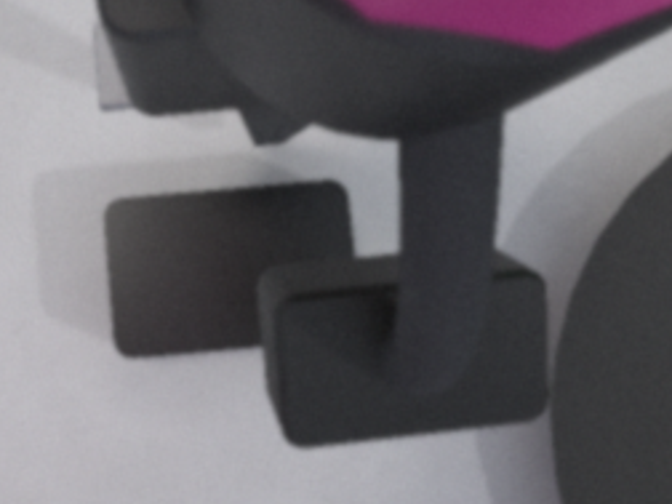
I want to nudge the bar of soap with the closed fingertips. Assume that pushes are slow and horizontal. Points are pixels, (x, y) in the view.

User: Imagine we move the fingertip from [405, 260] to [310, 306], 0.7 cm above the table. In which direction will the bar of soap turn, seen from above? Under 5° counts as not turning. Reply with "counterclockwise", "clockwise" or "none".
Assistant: clockwise
